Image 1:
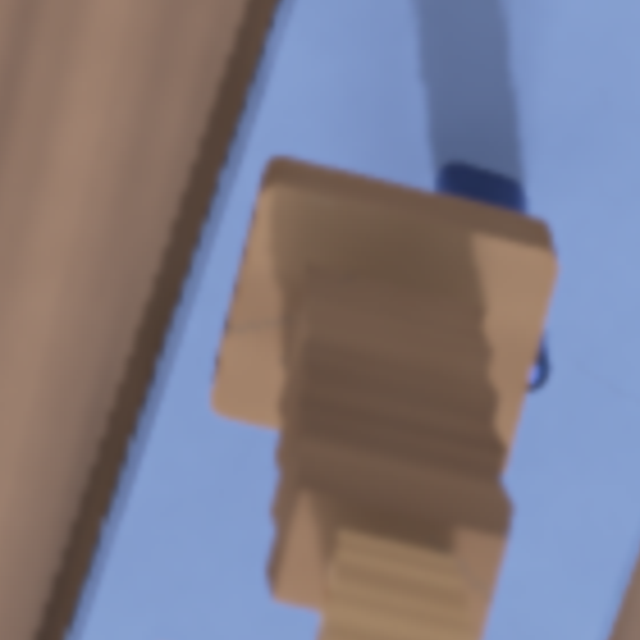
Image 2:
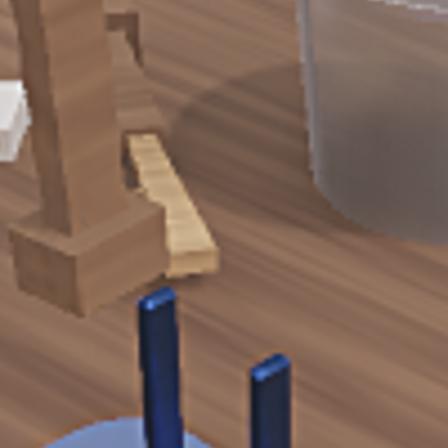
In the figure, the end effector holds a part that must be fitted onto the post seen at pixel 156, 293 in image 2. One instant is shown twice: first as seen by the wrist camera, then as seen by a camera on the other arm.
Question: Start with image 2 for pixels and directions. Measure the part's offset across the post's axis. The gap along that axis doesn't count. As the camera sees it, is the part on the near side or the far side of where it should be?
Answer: the near side
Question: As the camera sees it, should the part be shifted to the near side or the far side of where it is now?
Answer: the far side
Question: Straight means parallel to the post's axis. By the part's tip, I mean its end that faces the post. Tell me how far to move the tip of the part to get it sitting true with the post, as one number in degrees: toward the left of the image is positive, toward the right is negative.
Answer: 2.7°
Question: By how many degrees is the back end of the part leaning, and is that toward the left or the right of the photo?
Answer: 2.7°, toward the left.
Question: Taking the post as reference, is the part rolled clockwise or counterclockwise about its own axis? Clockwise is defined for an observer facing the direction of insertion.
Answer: Counterclockwise
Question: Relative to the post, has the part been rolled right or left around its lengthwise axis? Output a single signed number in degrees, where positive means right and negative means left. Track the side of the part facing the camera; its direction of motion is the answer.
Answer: 4.3
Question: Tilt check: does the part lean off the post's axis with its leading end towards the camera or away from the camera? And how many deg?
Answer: Towards, 2.1°
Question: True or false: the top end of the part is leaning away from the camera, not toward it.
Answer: True
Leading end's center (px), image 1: (383, 297)
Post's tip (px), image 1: (497, 363)
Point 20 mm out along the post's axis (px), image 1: (509, 487)
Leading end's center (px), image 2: (94, 279)
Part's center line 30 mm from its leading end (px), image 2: (62, 37)
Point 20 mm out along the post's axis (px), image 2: (147, 143)
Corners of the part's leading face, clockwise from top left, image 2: (14, 289), (106, 240), (174, 269), (82, 320)
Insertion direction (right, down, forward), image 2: [0.00, 0.74, 0.67]
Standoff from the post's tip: 3.9 mm
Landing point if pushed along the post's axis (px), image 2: (97, 307)
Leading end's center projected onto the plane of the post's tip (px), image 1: (383, 276)
